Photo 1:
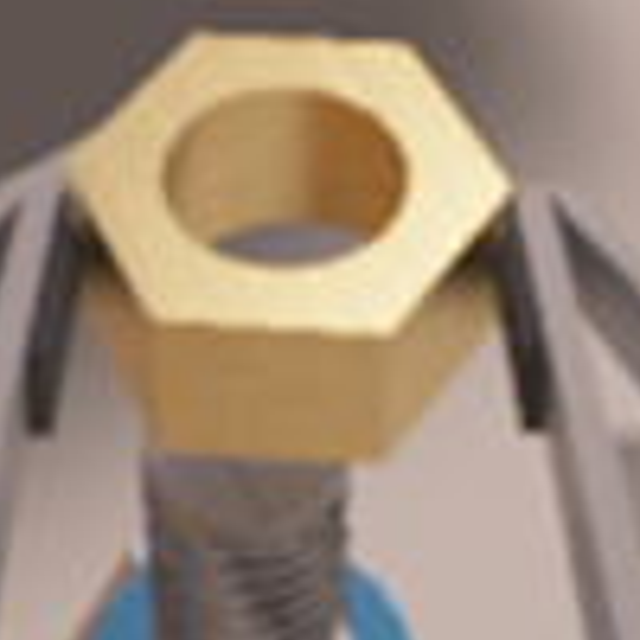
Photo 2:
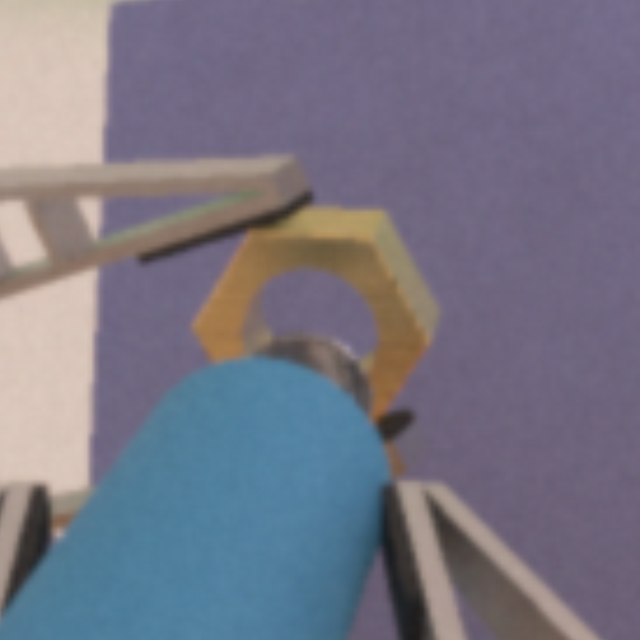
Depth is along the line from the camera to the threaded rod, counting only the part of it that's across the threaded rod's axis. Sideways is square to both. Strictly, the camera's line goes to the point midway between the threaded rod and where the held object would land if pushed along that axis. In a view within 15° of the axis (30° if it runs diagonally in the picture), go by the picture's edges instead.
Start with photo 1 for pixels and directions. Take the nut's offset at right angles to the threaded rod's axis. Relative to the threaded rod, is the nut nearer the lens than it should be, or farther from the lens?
Nearer
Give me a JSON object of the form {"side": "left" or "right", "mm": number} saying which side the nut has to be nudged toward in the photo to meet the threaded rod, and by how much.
{"side": "left", "mm": 2}
